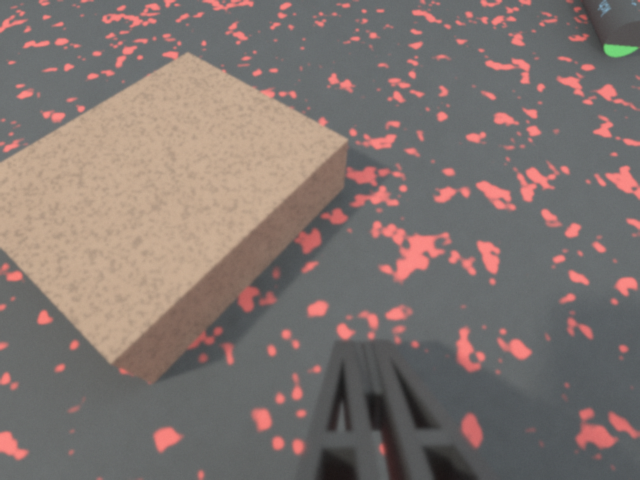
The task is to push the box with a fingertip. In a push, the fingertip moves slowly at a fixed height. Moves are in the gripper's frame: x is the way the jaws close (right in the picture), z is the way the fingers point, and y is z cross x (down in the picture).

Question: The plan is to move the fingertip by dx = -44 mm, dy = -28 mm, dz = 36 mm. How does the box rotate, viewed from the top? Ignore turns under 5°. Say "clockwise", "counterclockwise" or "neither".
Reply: neither

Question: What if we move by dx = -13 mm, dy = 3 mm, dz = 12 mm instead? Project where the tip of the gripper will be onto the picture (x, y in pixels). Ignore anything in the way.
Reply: (305, 339)

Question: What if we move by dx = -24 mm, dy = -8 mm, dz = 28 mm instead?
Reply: (265, 271)

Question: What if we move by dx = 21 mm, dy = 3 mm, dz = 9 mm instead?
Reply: (440, 342)
